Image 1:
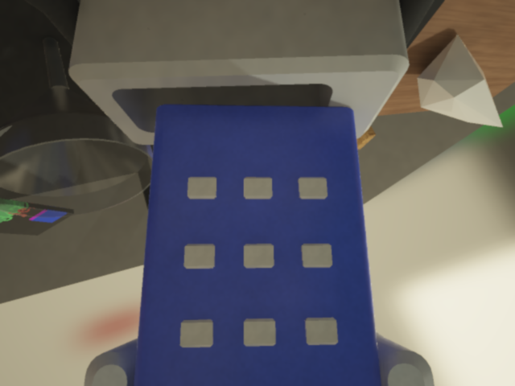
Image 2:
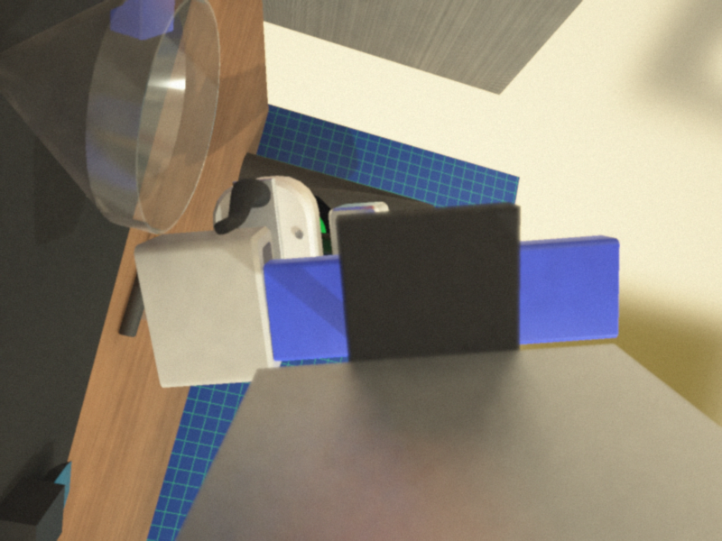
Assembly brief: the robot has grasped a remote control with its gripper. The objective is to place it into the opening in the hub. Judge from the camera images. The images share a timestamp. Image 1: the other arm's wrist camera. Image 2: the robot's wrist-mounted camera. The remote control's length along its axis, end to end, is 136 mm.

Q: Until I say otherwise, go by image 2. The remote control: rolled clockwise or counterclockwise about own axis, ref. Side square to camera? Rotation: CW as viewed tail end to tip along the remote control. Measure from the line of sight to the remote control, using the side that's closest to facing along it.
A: Counterclockwise
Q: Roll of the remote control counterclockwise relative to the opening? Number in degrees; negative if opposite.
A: -4
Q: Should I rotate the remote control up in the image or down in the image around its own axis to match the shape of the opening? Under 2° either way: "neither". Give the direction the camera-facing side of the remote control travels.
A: Down
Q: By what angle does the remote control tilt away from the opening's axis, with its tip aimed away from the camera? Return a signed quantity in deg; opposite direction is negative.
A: 0
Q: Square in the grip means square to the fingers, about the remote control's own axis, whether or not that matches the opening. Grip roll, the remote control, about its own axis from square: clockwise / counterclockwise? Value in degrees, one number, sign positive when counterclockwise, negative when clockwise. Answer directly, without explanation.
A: -4
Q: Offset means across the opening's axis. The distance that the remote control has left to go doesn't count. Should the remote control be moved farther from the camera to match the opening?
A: Yes
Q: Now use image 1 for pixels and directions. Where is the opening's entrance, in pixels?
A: (225, 111)
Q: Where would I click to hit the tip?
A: (255, 124)
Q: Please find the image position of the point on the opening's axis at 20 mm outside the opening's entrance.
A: (224, 207)
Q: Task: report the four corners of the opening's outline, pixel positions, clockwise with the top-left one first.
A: (105, 89), (336, 83), (320, 128), (142, 133)
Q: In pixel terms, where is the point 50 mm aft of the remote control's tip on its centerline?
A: (257, 379)
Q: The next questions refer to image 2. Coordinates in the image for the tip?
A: (272, 309)
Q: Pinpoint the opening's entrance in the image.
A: (272, 292)
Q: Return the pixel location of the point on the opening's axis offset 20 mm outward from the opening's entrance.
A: (320, 288)
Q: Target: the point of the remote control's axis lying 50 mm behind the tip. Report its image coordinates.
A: (395, 300)
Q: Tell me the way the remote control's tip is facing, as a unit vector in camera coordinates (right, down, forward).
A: [-1.00, 0.07, 0.02]
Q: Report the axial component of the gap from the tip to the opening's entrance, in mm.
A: 0.1 mm
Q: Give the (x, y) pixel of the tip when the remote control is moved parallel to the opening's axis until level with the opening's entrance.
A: (271, 309)
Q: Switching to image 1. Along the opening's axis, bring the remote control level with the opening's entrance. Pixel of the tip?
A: (255, 123)
